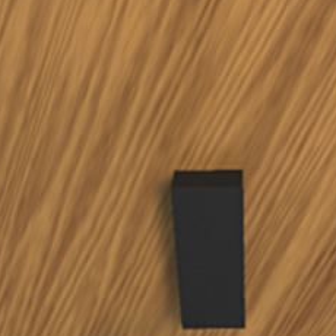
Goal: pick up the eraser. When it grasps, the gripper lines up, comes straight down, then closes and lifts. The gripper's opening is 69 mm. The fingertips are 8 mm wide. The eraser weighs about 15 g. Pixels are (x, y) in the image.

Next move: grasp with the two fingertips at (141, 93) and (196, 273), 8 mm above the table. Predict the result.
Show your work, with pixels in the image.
Way in: a finger hits the eraser at (182, 286).
Answer: A finger hits the eraser on the way in.
